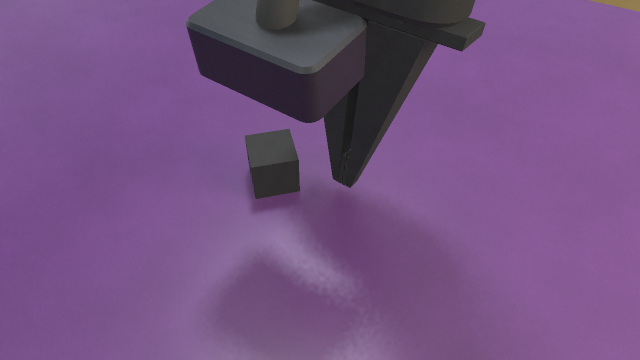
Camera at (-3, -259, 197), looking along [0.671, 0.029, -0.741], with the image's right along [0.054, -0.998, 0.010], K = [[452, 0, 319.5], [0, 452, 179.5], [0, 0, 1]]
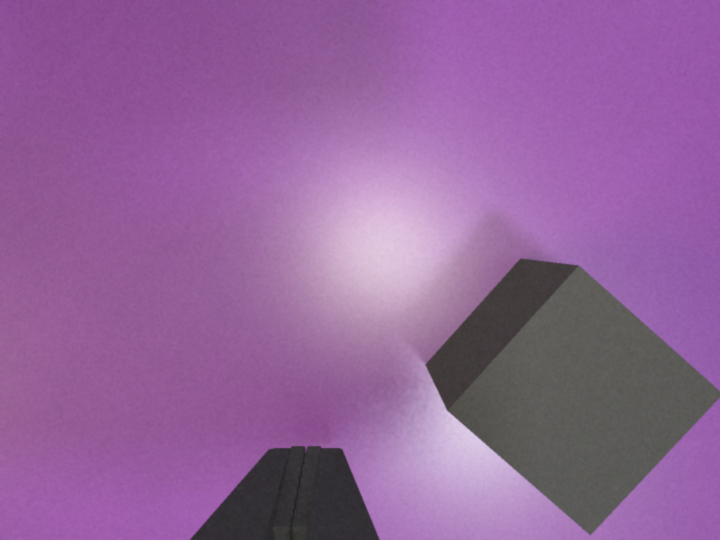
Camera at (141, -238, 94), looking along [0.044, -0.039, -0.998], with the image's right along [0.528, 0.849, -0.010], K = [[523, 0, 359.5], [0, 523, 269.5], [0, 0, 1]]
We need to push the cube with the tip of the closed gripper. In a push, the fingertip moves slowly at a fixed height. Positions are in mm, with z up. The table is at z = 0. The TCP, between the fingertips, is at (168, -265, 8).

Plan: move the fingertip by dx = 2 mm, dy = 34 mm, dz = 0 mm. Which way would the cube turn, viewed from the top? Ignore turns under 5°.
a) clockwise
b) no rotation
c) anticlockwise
a
